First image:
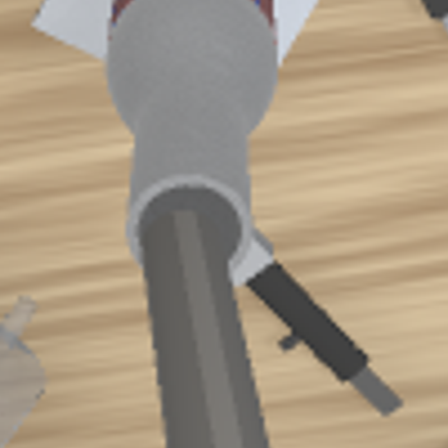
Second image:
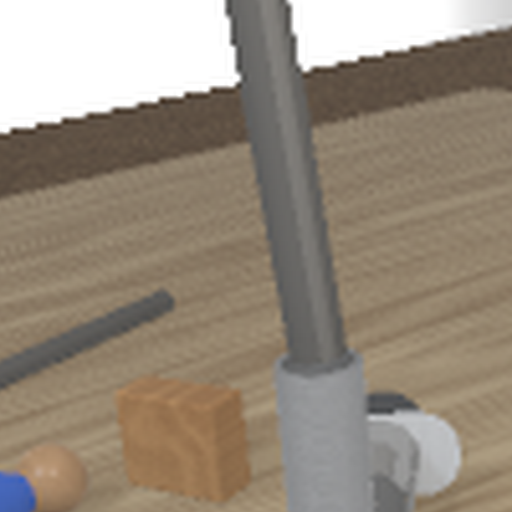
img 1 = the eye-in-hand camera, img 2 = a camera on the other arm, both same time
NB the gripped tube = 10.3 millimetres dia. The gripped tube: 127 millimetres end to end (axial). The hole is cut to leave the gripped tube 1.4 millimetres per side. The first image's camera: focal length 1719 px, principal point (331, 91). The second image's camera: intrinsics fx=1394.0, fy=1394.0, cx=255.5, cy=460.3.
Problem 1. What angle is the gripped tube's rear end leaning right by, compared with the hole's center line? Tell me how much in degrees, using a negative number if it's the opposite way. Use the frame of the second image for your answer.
-4.4

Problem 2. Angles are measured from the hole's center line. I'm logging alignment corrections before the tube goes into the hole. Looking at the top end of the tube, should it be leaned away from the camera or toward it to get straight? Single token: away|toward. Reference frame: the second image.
away

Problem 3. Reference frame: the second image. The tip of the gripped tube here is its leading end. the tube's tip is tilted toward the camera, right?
no

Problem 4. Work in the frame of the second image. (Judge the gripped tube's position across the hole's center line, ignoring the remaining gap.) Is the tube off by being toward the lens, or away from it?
Away from the lens, 2 mm.
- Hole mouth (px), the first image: (189, 231)
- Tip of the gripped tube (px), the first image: (181, 247)
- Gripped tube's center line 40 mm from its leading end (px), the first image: (212, 420)
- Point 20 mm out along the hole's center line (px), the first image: (188, 312)
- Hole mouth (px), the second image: (317, 361)
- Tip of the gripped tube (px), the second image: (318, 352)
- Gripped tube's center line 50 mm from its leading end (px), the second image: (268, 67)
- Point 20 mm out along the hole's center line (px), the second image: (307, 250)
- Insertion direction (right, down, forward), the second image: [0.10, 0.91, 0.41]
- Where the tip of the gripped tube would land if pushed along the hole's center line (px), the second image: (318, 357)
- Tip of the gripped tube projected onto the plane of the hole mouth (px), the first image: (181, 243)

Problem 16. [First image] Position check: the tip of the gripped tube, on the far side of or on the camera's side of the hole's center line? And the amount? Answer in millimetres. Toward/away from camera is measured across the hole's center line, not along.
Far side, 2 mm

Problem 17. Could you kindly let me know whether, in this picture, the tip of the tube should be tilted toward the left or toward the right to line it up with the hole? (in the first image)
The tip should be tilted toward the right.

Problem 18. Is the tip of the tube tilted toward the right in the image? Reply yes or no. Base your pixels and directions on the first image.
no
